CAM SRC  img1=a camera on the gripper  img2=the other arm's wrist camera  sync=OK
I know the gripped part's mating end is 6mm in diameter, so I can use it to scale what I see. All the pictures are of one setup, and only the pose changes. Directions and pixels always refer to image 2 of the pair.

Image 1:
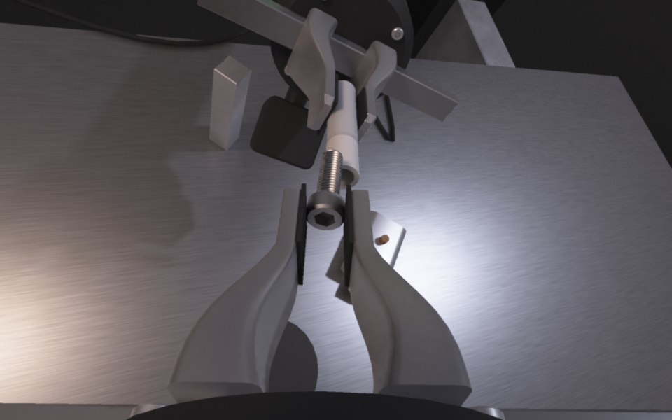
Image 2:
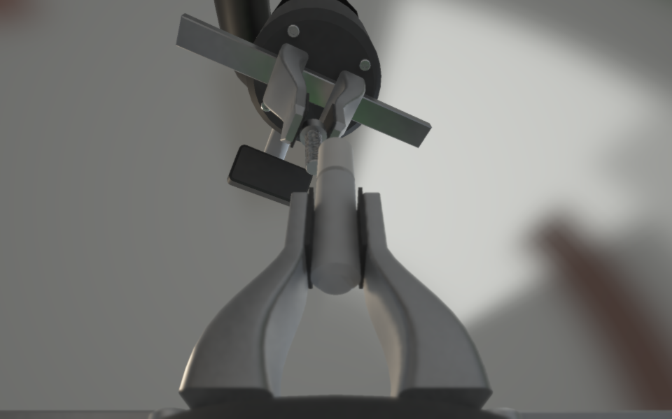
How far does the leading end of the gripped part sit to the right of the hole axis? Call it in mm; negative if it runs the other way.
-6
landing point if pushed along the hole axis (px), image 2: [315, 169]
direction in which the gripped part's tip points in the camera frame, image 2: [0.08, 0.66, -0.74]
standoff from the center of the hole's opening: 1 mm

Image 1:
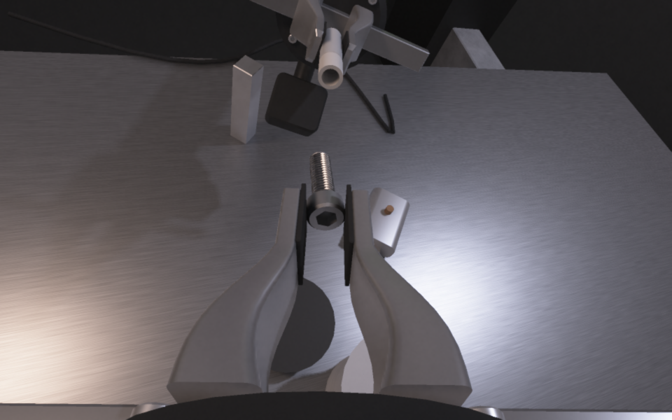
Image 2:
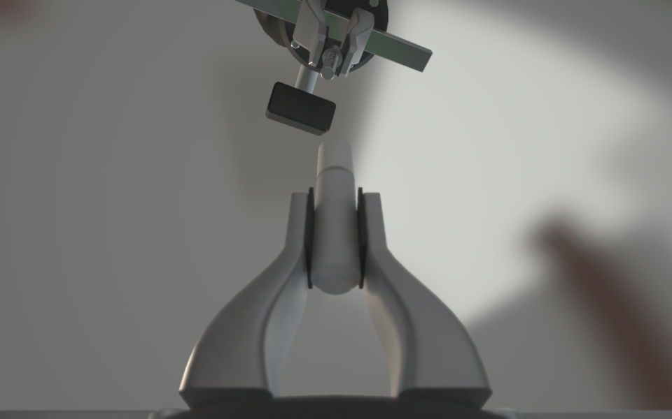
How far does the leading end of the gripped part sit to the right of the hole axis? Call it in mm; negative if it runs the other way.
-3
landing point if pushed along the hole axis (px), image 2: [324, 156]
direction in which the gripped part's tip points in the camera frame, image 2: [-0.10, 0.65, -0.75]
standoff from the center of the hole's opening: 60 mm

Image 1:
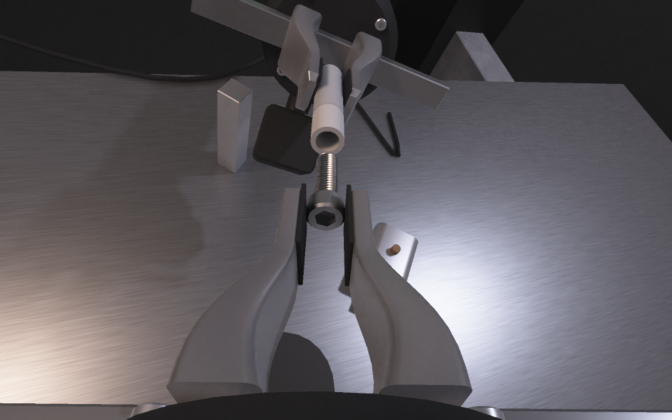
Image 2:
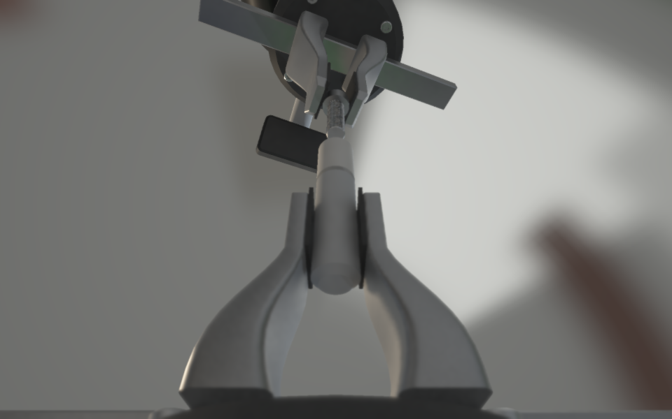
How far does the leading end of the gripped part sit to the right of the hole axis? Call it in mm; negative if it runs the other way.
0
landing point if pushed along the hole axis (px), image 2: [335, 152]
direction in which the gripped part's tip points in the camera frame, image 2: [0.00, 0.68, -0.74]
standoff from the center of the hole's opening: 10 mm
